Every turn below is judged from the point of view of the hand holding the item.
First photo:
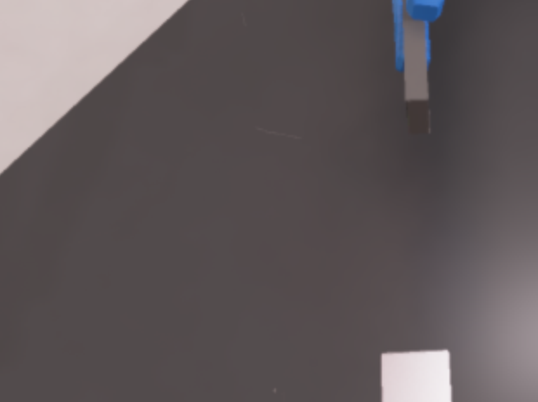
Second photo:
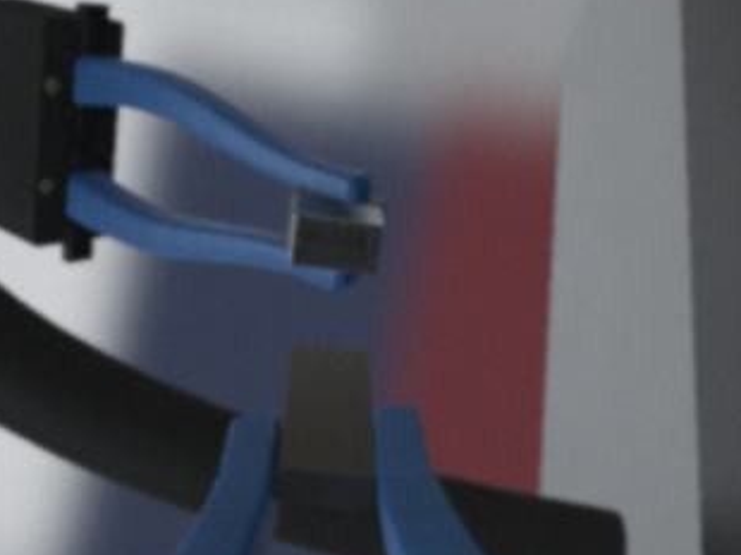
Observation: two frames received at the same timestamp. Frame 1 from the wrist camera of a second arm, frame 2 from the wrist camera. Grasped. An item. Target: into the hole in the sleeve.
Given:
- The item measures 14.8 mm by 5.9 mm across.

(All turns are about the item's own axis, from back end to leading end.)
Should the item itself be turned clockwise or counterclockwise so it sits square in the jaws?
counterclockwise
